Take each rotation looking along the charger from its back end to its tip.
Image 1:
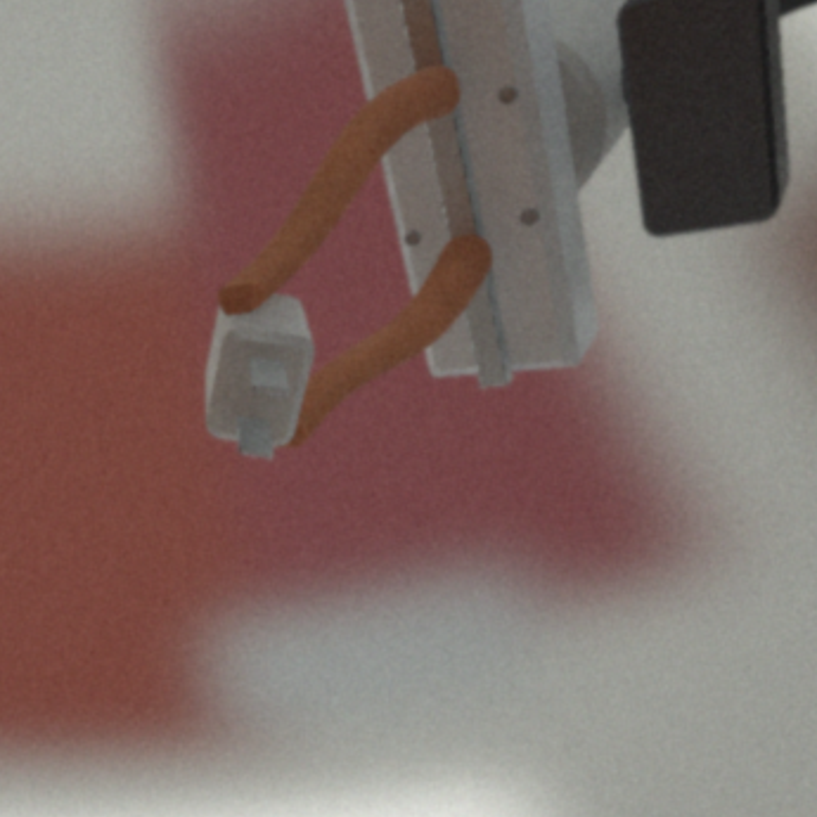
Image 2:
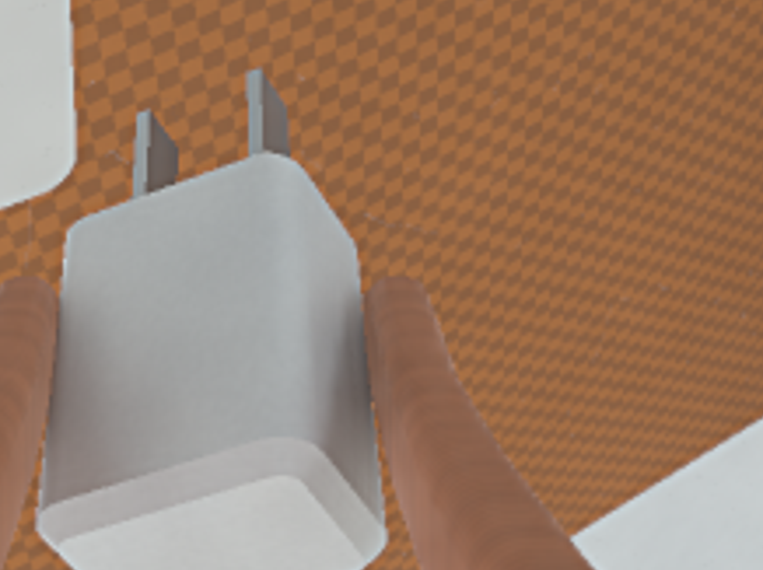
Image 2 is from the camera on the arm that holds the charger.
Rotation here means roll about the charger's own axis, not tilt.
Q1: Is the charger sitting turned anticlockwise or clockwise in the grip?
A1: anticlockwise
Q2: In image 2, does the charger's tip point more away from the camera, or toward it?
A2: away
